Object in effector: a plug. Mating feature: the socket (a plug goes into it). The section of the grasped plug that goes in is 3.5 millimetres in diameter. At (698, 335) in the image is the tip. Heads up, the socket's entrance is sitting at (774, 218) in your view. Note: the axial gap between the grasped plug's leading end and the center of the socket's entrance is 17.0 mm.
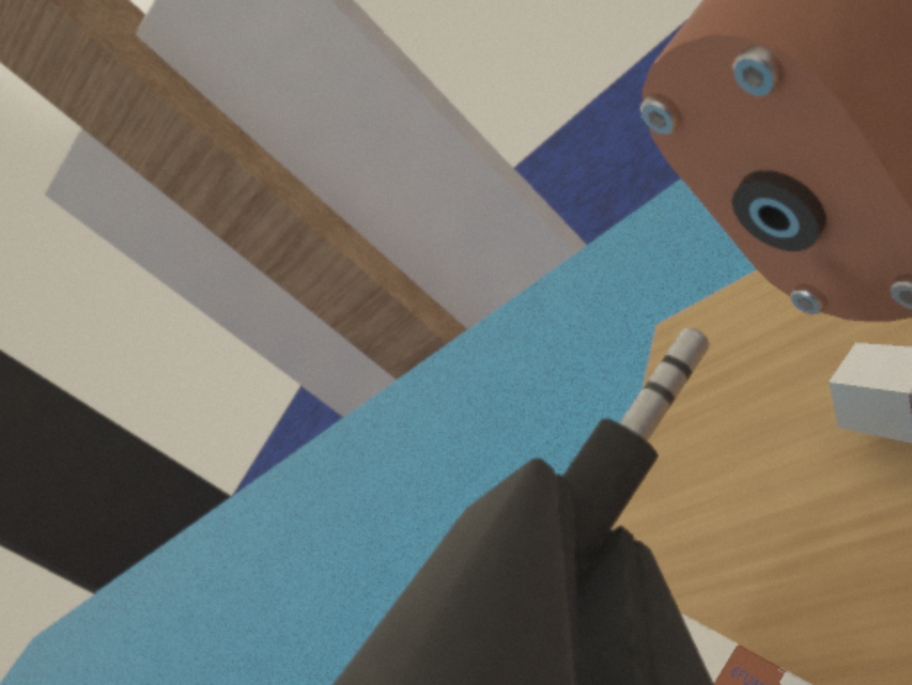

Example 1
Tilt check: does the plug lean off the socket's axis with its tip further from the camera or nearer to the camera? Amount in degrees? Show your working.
Tip at (698, 335)
20 mm back along its center line: (597, 485)
If it were straight, that would be at (597, 485)
The difference has a component of 0.1 px further from the camera
At about 1.81 px/mm, that's 0.1 / 1.81 = 0.1 mm
Its back end leans asin(0.1 / 20) = 0° that way
=> 0°
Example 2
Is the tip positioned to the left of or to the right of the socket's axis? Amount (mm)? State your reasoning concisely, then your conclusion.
Tip at (698, 335), socket at (774, 218)
Gap along the axis ≈ 17.0 mm
Pushed straight in, it lands at (775, 219)
Its miss has a component of 1.9 px to the right
Scale that way ≈ 8.81 px/mm
Offset = 1.9 / 8.81 = 0.2 mm
=> right, 0.2 mm
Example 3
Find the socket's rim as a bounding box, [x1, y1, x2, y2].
[757, 204, 790, 231]
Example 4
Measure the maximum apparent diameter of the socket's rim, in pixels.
36 px
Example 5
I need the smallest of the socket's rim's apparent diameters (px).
21 px
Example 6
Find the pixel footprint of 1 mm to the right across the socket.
8.8
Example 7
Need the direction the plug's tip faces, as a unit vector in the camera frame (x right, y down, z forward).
[0.55, -0.80, 0.23]
